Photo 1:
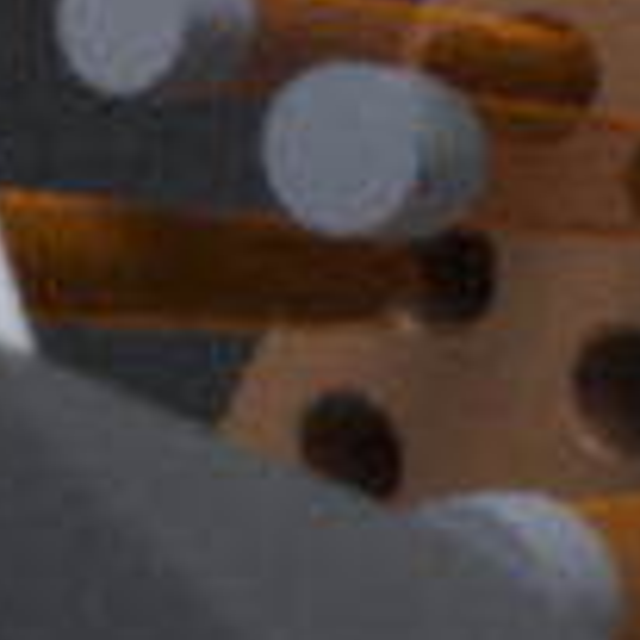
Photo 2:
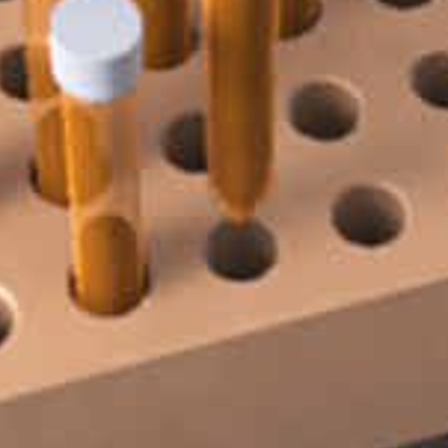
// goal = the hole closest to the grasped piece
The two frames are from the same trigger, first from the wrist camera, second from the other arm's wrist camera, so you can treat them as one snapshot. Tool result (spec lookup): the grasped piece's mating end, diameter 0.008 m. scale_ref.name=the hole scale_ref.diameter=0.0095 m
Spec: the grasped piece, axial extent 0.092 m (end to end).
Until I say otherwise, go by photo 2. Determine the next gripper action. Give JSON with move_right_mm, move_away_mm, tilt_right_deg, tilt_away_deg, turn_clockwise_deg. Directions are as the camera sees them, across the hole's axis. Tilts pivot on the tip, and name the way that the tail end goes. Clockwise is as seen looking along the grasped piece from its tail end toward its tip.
{"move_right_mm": 0.1, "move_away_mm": -1.1, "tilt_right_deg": 1, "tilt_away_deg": 0, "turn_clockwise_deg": 0}
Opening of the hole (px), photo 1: x=436, y=270
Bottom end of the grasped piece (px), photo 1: x=410, y=280
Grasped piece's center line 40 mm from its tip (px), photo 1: x=91, y=262
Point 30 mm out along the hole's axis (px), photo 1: x=210, y=260
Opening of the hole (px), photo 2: x=241, y=247
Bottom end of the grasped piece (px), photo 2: x=241, y=216
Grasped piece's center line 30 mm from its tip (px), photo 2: x=240, y=66
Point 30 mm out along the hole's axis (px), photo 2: x=245, y=103
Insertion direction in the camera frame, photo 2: [-0.07, 0.49, 0.87]
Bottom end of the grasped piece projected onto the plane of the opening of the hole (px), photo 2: x=240, y=239
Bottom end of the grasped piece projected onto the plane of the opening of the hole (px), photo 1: x=447, y=281
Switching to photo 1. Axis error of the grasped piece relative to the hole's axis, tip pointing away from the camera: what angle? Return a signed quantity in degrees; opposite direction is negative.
1
